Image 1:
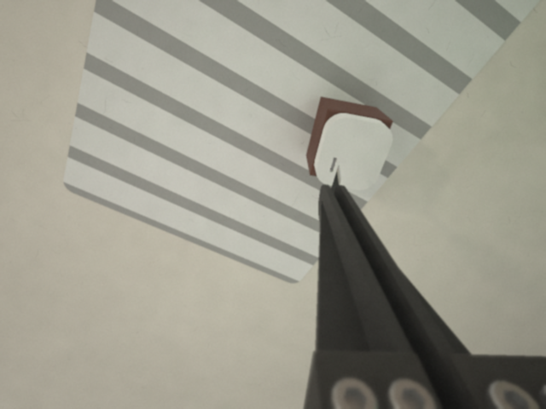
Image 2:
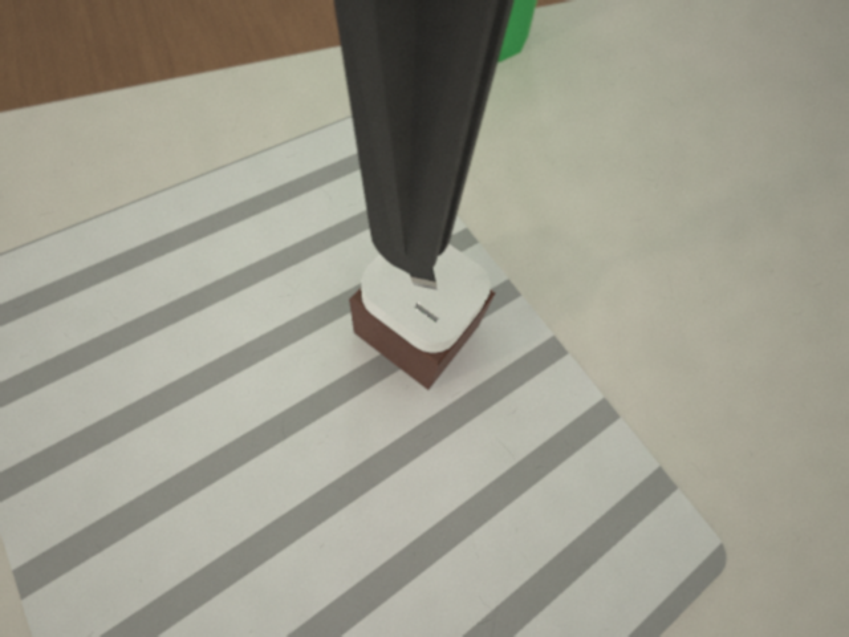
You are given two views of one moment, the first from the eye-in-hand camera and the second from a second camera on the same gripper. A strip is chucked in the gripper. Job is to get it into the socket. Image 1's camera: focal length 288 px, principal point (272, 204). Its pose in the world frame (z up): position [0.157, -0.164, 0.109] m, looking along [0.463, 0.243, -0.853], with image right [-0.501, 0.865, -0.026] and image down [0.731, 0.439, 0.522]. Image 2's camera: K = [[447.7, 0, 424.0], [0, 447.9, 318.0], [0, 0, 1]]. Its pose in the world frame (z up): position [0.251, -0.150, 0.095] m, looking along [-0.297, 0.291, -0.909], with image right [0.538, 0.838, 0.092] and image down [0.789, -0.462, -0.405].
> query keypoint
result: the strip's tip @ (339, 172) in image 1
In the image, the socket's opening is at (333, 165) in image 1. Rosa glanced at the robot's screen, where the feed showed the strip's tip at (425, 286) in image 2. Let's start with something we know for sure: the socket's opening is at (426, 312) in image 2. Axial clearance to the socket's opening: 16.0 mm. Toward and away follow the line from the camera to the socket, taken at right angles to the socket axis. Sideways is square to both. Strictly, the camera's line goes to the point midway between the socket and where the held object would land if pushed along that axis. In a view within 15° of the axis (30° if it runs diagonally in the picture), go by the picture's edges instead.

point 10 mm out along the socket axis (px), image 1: (336, 172)
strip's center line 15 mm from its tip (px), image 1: (336, 183)
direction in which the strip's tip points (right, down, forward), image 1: [0.30, -0.46, 0.84]
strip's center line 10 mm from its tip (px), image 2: (423, 278)
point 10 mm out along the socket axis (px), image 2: (429, 300)
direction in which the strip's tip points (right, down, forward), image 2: [0.08, 0.19, 0.98]
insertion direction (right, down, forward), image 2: [-0.09, 0.41, 0.91]
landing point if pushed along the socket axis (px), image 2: (421, 307)
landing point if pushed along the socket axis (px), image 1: (335, 161)
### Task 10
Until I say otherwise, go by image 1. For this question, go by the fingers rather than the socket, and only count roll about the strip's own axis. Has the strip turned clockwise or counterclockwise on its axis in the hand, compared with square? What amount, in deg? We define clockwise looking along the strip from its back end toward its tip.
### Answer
16.0° counterclockwise
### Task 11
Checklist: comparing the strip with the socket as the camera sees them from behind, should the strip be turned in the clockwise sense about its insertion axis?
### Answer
Yes
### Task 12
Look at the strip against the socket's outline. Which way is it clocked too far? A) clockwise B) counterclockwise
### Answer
B
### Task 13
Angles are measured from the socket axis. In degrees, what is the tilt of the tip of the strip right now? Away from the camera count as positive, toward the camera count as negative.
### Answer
+9.5°
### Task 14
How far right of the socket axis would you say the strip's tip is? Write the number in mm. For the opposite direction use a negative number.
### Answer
1.8
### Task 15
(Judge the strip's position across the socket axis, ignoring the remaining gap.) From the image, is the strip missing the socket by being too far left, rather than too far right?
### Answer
No
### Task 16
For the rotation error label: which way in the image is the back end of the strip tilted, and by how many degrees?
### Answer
Left, 13.5°
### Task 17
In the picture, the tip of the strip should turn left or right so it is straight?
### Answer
left
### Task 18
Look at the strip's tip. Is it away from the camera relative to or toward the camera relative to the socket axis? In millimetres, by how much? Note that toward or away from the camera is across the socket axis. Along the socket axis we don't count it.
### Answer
2.1 mm toward
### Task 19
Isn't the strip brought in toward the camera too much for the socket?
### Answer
Yes
